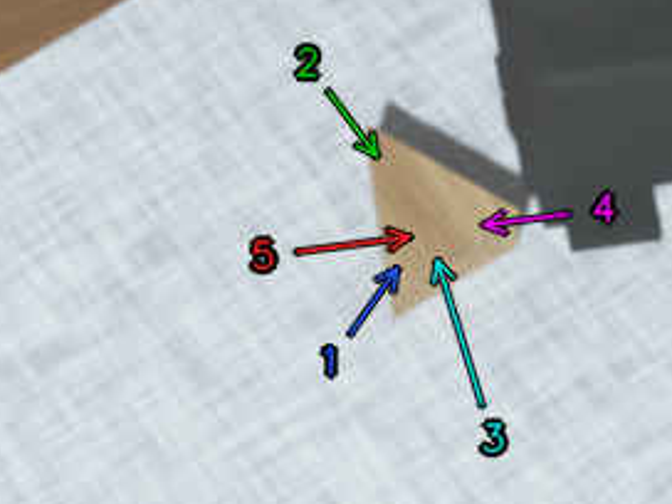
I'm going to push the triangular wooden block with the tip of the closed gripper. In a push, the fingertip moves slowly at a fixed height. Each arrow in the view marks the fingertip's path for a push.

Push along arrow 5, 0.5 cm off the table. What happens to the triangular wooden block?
It slides along with almost no turn.

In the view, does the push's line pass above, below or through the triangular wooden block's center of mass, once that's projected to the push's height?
Through it

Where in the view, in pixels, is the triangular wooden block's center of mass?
(425, 224)

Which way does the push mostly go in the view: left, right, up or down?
right
